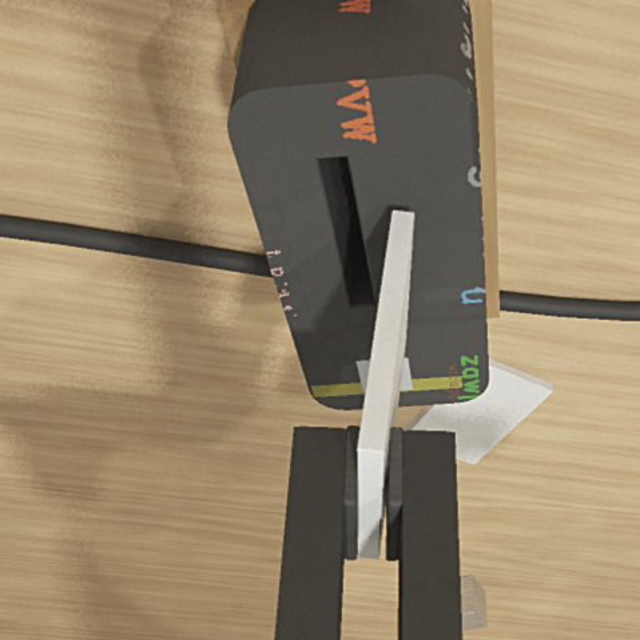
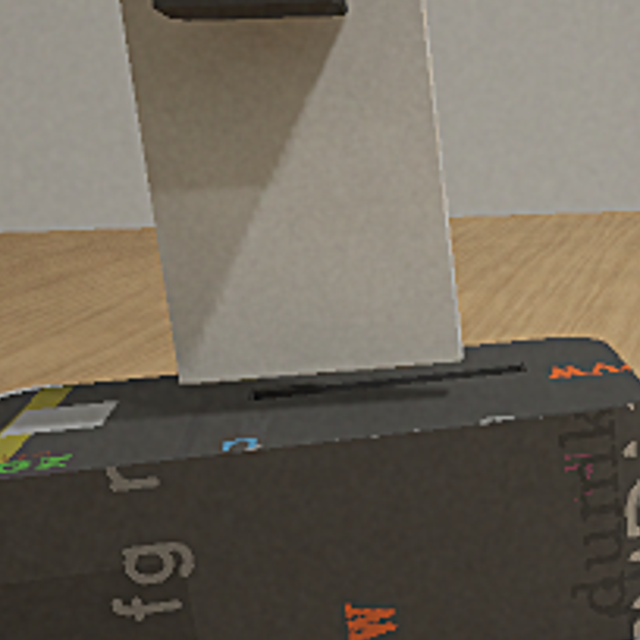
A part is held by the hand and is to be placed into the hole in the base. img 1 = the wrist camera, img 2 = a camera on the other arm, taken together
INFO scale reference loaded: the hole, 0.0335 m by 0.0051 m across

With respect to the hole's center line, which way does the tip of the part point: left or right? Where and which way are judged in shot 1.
right
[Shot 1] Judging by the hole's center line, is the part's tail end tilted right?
no
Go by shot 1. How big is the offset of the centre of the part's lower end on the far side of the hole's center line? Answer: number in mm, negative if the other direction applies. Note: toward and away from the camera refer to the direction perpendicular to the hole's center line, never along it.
6
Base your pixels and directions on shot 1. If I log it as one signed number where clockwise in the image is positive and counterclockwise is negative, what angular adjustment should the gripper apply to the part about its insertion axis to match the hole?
-9°
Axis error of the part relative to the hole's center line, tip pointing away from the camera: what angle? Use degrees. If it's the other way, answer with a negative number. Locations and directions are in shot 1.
-1
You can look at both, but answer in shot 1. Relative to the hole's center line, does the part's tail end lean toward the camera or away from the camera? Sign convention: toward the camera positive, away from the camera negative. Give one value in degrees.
-1
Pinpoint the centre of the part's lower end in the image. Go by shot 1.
[399, 281]
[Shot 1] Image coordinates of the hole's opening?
[348, 239]
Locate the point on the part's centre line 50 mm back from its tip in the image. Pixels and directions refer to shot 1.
[370, 506]
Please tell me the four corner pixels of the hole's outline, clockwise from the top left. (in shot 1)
[317, 160], [347, 157], [375, 305], [350, 306]
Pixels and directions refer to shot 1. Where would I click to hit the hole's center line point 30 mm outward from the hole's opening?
[342, 362]
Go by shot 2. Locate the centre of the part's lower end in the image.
[325, 371]
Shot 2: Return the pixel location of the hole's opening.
[390, 380]
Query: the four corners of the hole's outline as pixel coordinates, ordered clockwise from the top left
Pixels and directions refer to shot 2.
[253, 389], [519, 362], [524, 371], [250, 400]
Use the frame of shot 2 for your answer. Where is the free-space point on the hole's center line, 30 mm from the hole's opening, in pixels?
[361, 140]
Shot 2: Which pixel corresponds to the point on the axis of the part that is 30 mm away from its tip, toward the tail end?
[291, 111]
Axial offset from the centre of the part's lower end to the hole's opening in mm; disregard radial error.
4 mm
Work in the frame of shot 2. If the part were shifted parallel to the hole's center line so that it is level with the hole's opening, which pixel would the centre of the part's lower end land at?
[330, 403]
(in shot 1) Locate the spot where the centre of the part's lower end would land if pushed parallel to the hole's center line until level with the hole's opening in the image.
[400, 266]
